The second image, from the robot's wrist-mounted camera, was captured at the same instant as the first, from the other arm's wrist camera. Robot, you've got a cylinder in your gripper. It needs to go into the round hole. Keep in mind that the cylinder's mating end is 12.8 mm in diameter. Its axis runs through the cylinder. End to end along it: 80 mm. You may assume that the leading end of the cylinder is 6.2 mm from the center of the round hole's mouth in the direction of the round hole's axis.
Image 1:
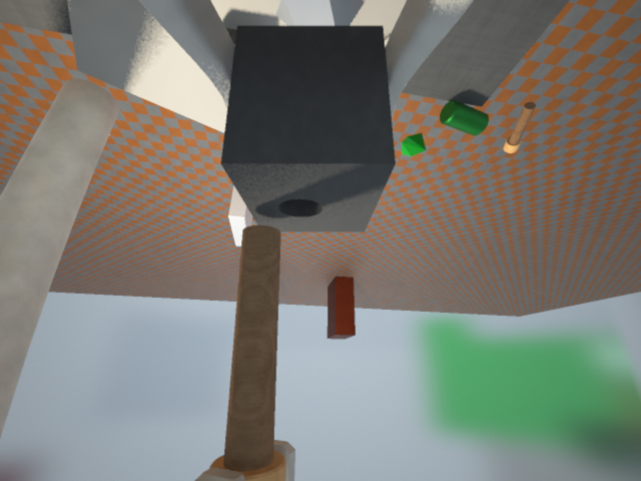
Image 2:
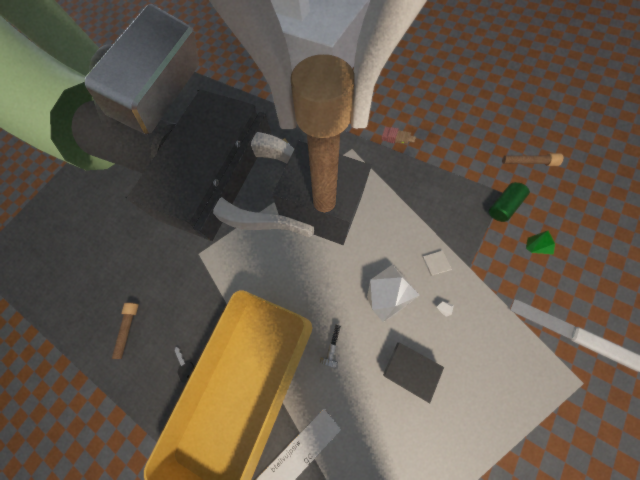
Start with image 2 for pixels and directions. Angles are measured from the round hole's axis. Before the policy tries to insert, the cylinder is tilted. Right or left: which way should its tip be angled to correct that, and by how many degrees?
Left, 2 degrees

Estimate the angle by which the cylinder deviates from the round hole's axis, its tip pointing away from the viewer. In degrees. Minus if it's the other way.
-1

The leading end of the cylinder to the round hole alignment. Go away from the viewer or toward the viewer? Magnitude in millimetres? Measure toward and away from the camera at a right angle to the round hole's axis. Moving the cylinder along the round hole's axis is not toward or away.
away, 14.4 mm

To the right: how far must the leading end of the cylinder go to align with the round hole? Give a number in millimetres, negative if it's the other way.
-1.0

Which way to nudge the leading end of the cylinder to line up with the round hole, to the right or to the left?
left
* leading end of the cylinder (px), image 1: (261, 232)
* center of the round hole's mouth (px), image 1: (300, 208)
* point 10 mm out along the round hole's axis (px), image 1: (300, 238)
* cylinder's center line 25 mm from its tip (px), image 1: (257, 308)
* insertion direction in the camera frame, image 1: [0.00, -0.96, 0.30]
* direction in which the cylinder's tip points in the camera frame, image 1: [-0.02, -0.94, 0.33]
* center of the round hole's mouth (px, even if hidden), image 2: (323, 185)
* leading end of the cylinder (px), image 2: (324, 202)
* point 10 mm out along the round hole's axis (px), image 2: (323, 176)
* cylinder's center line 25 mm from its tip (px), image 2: (324, 177)
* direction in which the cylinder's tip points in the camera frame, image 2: [0.02, 0.34, 0.94]
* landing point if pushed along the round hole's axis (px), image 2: (324, 206)
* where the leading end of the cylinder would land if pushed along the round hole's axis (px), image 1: (263, 215)

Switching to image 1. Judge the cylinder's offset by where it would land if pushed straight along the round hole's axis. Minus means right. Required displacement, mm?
-12.3 mm

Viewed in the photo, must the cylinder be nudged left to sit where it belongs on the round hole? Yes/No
No

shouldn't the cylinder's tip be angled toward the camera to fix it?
yes

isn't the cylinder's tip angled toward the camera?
no
